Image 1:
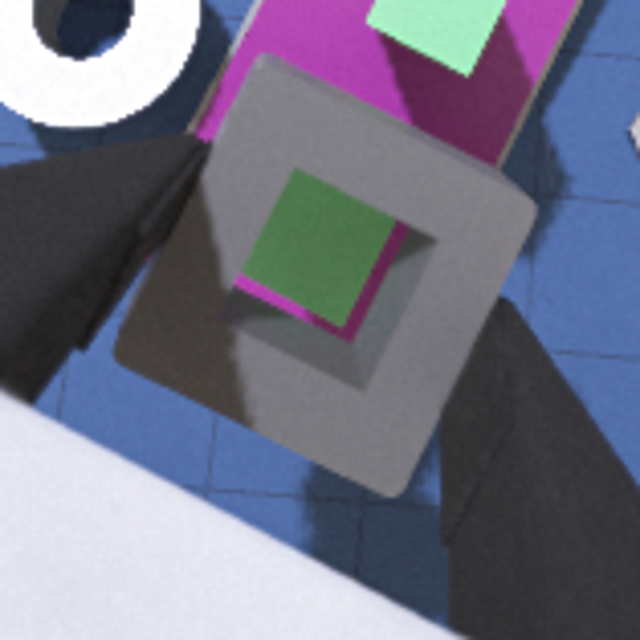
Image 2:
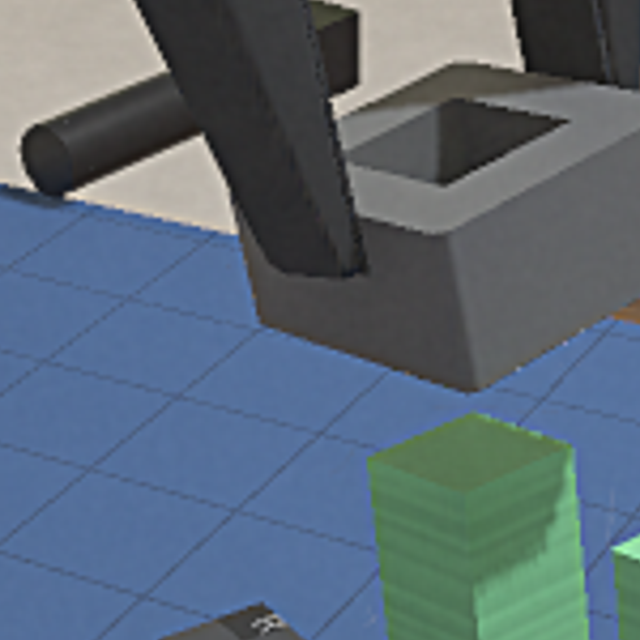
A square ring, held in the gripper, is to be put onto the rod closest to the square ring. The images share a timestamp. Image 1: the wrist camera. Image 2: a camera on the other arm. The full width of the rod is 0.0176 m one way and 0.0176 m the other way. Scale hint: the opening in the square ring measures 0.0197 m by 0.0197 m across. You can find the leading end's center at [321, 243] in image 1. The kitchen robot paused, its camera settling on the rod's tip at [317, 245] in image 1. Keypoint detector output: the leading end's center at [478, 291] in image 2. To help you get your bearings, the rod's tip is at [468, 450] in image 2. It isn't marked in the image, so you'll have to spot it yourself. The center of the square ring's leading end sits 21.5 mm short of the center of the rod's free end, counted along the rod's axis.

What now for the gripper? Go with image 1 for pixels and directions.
Tilt the square ring's rear end 6° left and 3° up in the image, pivoting on its leading end. Move the square ring 0.2 cm left and 0.4 cm down in the image. Then guide it straight on.
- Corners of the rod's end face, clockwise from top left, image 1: [292, 164], [396, 219], [342, 328], [237, 272]
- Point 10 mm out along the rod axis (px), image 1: [313, 258]
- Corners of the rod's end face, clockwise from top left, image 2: [366, 457], [472, 411], [572, 444], [463, 493]
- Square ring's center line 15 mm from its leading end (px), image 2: [456, 174]
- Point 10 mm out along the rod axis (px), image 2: [460, 374]
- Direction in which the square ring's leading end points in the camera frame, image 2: [0.22, 0.89, 0.39]
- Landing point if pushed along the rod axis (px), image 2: [495, 458]
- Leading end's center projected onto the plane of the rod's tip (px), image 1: [329, 217]
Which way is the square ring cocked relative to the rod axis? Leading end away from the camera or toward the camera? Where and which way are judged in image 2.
Away
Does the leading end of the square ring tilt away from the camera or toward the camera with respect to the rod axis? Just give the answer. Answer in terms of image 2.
Away
